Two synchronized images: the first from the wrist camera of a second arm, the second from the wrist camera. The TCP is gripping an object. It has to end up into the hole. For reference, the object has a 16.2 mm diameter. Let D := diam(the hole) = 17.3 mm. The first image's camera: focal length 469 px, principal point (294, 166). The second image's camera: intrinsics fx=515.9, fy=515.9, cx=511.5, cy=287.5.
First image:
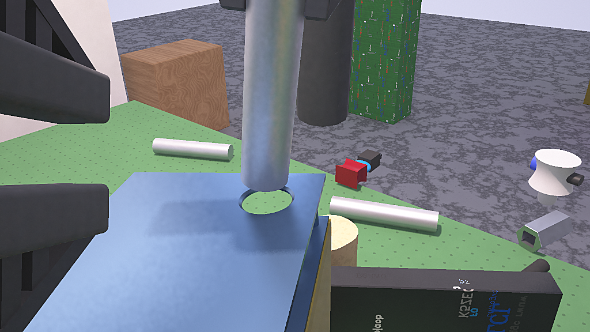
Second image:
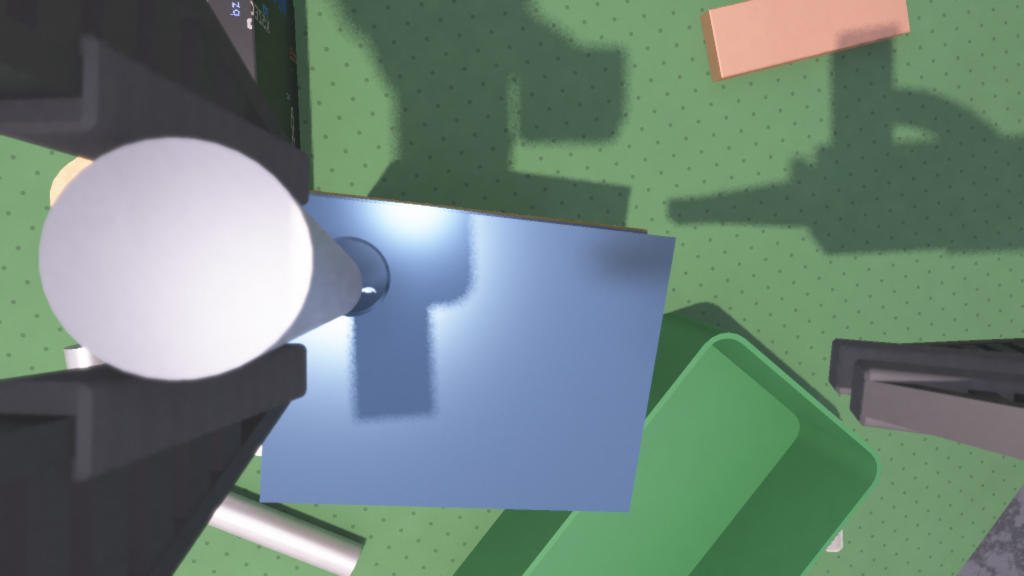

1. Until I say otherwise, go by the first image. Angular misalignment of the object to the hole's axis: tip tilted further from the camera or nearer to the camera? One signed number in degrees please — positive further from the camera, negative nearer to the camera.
8
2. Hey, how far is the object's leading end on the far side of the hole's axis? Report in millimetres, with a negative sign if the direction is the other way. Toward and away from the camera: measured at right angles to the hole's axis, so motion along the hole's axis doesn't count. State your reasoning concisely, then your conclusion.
The first image: tip at (264, 177), hole at (266, 198)
The second image: tip at (324, 284), hole at (348, 277)
Let g be the gap along the axis, d the offset away from the first image's camera, and s the offset to the right in the first image
s ≈ 0.3 mm
In the first image it looks 7.1 mm out along the axis: 0.86 g + 0.51 d = 7.1
In the second image it looks 4.7 mm out along the axis: 0.23 g + 0.83 d - 0.5 s = 4.7
Solving: g = 5.7 mm, d = 4.3 mm
Answer: 4.3
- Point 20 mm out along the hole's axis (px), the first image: (258, 144)
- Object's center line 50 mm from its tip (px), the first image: (274, 33)
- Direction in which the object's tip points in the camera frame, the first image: [-0.09, 0.82, 0.56]
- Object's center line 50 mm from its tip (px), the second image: (280, 276)
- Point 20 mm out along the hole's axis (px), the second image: (331, 293)
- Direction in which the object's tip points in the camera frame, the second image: [-0.24, 0.01, 0.97]
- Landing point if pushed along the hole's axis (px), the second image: (330, 279)
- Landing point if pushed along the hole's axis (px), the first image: (266, 192)
